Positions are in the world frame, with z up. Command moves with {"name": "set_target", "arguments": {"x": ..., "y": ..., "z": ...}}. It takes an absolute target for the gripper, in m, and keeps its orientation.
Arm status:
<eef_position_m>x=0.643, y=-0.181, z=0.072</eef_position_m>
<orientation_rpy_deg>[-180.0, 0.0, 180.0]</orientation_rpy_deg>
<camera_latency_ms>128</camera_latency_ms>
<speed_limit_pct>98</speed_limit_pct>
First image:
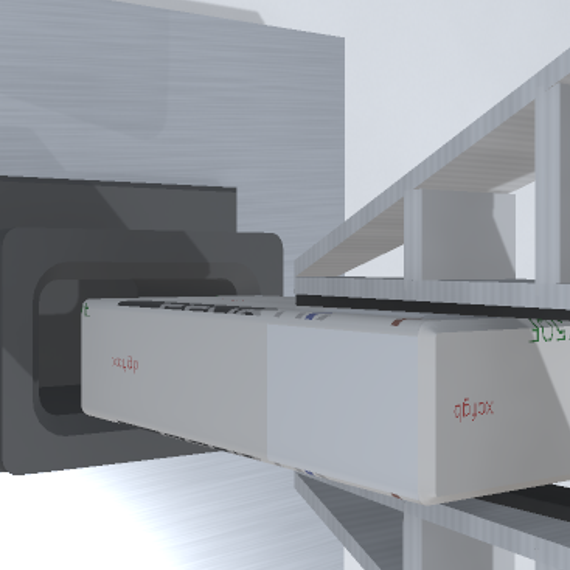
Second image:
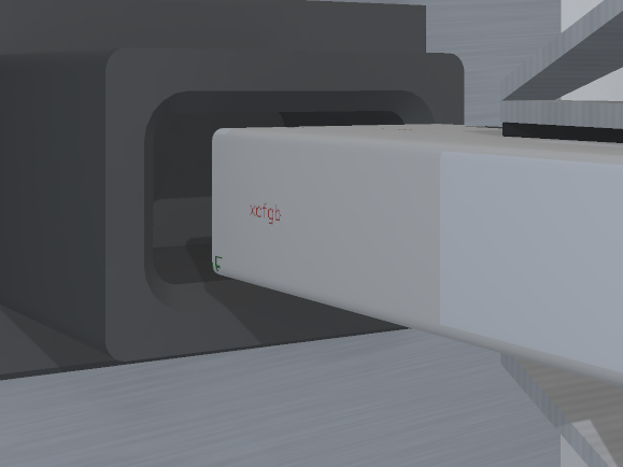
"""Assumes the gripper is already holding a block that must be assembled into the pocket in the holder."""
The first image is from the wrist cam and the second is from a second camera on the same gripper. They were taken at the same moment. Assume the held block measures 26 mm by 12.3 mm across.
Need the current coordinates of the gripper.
x=0.643, y=-0.181, z=0.072
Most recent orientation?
[-180.0, 0.0, 180.0]
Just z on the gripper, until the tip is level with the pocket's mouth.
{"name": "set_target", "arguments": {"x": 0.643, "y": -0.181, "z": 0.068}}
